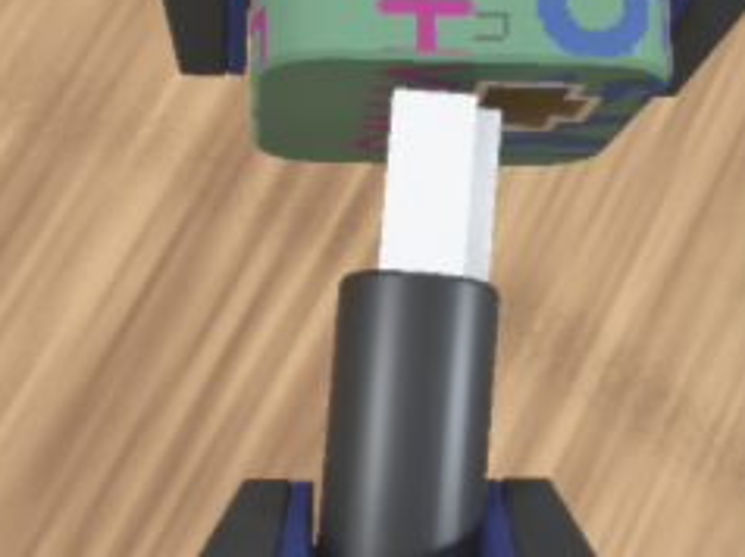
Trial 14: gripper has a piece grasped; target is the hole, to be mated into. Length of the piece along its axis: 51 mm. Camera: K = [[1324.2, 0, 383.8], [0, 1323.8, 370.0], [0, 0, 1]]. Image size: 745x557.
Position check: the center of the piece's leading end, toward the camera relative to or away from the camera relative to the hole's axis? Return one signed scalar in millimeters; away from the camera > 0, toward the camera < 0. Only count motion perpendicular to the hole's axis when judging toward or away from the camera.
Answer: -5.4
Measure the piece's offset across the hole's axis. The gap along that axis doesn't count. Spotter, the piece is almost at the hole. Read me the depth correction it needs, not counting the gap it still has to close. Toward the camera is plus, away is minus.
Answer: -5.4 mm
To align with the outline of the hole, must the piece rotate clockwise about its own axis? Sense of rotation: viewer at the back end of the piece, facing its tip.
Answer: yes
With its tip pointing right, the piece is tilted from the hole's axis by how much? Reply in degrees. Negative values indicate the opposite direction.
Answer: 5
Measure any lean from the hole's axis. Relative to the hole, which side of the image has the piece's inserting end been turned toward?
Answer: Right
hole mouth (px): (516, 108)
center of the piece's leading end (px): (433, 112)
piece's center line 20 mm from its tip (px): (414, 348)
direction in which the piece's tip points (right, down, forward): [0.08, -0.99, 0.10]
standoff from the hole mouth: 1.8 mm
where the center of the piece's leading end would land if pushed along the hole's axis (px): (433, 91)
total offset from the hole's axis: 9.0 mm
